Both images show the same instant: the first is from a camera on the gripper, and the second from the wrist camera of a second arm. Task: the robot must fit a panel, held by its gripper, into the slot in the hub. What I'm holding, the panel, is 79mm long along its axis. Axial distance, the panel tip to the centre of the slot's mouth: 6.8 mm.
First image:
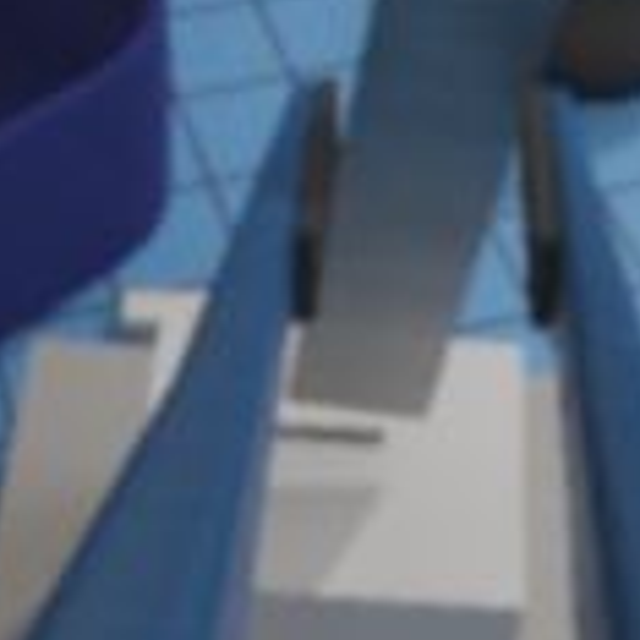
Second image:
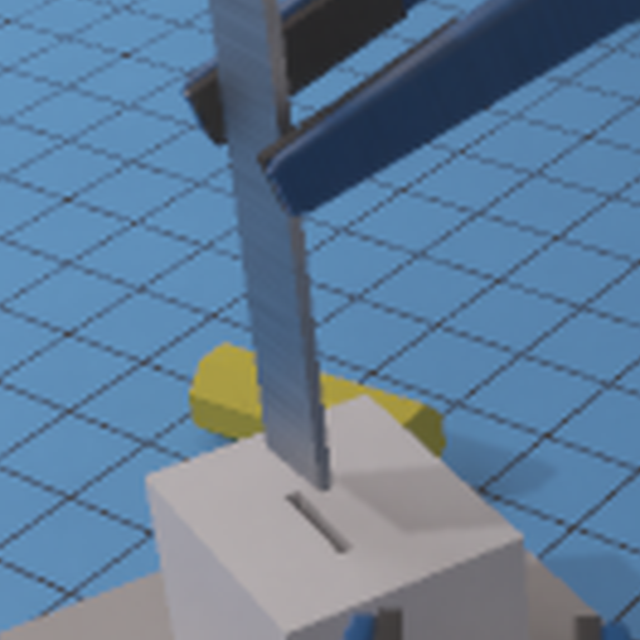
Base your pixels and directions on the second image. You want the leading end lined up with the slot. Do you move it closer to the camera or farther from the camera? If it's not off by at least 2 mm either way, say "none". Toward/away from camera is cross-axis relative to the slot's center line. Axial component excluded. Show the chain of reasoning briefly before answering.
The second image: leading end at [299, 468], slot at [318, 522]
The first image: leading end at [355, 404], slot at [312, 433]
Let g be the gap along the axis, d the offset away from the second image's camera, and s the offset to the right in the second image
s ≈ -1.9 mm
In the second image it looks 8.3 mm out along the axis: 0.81 g + 0.58 d = 8.3
In the first image it looks 5.1 mm across the axis (right is positive): 0.91 d - 0.41 s = 5.1
Solving: g = 6.8 mm, d = 4.7 mm
Final answer: Closer
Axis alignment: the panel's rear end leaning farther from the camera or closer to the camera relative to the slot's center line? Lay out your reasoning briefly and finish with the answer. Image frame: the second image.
If it were straight, the panel would be seen about 56° from end-on
It's seen about 62° from end-on
Its rear end leans 62 - 56 = 6° farther from the camera, so its leading end points closer to the camera
Final answer: Farther
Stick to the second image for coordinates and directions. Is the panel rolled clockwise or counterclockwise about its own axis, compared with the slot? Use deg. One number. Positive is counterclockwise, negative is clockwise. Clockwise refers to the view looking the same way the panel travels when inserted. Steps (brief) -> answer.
Across its leading end, its midline runs from [292, 470] to [305, 466]
Matched to the slot, that would run from [292, 470] to [305, 466]
So it's rolled about 0°
Final answer: 0
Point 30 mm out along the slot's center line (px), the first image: [322, 281]
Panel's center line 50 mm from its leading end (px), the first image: [427, 146]
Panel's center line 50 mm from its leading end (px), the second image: [260, 146]
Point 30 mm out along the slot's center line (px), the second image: [296, 350]
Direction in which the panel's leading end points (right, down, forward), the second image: [0.06, 0.83, 0.55]
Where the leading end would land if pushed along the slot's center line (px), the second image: [303, 505]
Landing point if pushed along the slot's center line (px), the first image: [352, 437]
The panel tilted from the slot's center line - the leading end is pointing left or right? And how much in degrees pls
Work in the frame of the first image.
Left, 6 deg
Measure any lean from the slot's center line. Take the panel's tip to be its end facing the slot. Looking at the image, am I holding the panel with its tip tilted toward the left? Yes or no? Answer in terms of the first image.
Yes
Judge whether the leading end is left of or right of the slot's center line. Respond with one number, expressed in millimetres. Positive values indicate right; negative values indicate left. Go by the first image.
+5.1
